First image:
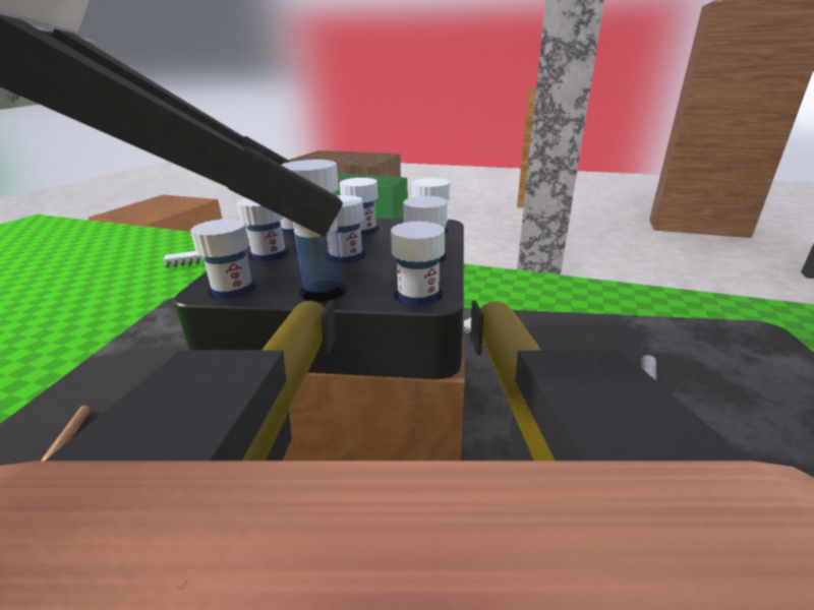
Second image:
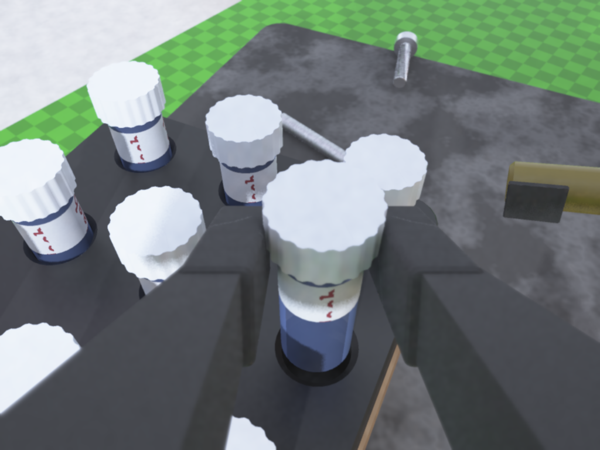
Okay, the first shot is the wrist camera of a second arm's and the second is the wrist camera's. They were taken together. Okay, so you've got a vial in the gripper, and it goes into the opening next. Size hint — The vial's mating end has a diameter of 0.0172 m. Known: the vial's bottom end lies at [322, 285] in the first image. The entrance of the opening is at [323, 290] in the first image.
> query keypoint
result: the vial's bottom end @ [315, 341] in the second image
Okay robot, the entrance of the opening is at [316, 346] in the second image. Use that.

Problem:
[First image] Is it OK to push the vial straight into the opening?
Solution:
Yes. It's lined up and straight, so push it straight in.
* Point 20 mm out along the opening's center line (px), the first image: [317, 247]
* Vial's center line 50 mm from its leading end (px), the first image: [308, 167]
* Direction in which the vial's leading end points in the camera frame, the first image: [0.02, 0.88, 0.48]
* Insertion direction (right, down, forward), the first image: [0.02, 0.88, 0.47]
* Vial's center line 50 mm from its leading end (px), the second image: [324, 205]
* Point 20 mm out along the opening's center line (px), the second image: [319, 304]
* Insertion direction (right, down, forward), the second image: [0.00, 0.64, 0.77]
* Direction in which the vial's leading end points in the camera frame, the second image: [-0.01, 0.64, 0.76]
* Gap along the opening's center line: 3 mm
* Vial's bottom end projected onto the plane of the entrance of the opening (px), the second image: [315, 345]
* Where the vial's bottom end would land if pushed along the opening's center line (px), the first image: [323, 290]
